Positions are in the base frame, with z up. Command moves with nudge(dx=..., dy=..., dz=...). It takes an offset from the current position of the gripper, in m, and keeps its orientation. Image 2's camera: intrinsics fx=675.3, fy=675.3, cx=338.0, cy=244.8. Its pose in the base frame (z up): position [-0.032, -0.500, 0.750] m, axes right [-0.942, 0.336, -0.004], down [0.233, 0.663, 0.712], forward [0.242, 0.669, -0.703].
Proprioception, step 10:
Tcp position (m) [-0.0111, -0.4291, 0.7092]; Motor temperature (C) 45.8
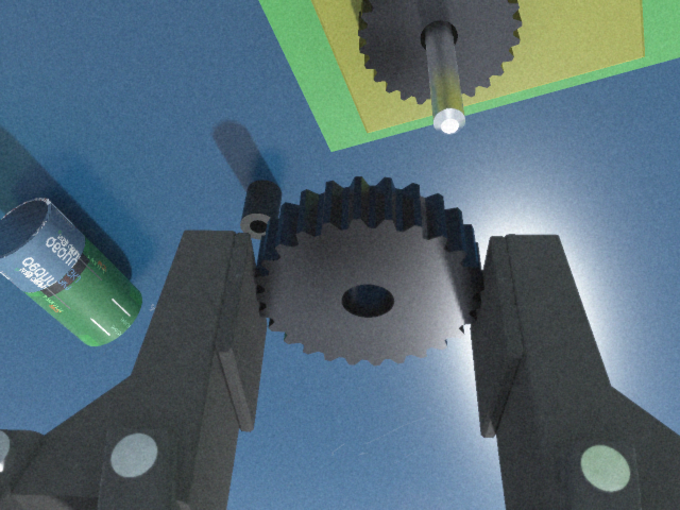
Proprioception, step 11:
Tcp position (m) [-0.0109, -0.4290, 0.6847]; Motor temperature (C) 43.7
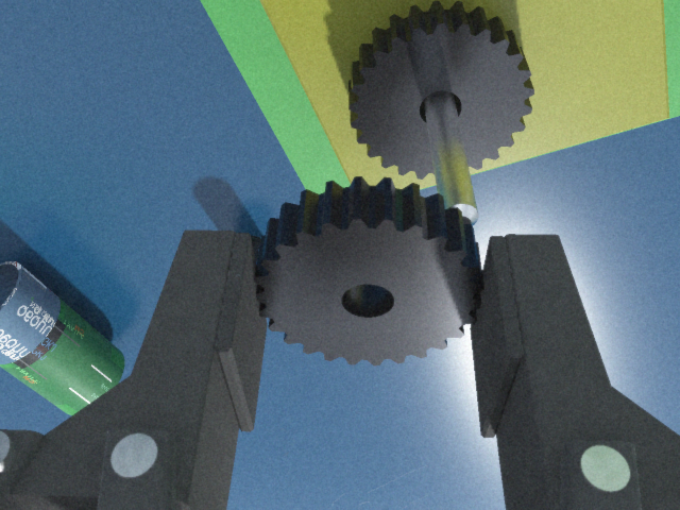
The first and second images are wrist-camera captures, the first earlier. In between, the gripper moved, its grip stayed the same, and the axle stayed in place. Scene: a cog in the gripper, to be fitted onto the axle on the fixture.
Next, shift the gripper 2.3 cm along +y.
nudge(dx=0.0000, dy=0.0230, dz=0.0000)
